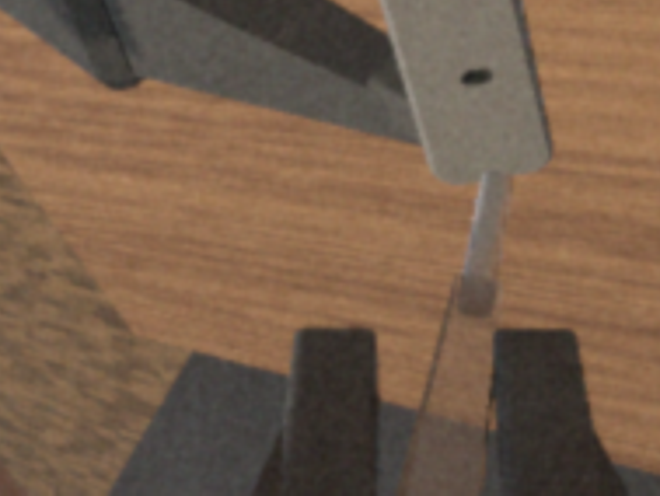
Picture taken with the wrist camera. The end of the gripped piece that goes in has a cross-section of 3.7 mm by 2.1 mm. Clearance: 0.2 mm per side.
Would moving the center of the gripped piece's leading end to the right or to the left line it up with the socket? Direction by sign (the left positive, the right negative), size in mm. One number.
0.8
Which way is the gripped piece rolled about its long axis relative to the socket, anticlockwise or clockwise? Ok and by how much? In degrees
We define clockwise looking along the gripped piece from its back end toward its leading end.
Can't tell exactly from this view: probably between 13 degrees clockwise and 21 degrees anticlockwise. I'd look again from closer, or from another side.
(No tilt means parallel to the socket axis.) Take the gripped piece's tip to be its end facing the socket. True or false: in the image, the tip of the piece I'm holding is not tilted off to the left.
True
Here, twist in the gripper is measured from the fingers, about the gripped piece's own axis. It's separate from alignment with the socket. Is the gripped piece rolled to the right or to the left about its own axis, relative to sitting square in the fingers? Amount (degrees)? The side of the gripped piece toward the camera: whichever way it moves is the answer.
Unclear from this view: somewhere between 7 degrees left and 28 degrees right. A closer look or another angle would help.
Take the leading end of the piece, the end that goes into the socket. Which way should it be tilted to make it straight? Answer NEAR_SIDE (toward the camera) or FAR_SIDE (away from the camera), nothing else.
NEAR_SIDE
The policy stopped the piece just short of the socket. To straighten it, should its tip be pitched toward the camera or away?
Its tip should be pitched toward the camera.
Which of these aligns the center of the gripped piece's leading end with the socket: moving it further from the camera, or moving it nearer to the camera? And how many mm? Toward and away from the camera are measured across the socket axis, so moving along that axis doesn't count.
5.4 mm nearer
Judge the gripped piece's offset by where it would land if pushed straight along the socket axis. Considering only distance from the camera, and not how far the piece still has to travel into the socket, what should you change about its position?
Move it closer to the camera
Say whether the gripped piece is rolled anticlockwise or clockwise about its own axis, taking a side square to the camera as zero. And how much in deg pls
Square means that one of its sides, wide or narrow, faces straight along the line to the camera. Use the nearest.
Hard to tell from this view: somewhere between 19 degrees clockwise and 15 degrees anticlockwise. A closer look or another angle would help.
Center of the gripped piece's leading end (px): [498, 179]
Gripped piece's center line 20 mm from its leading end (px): [470, 331]
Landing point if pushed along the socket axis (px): [488, 110]
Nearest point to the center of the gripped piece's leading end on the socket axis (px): [485, 144]
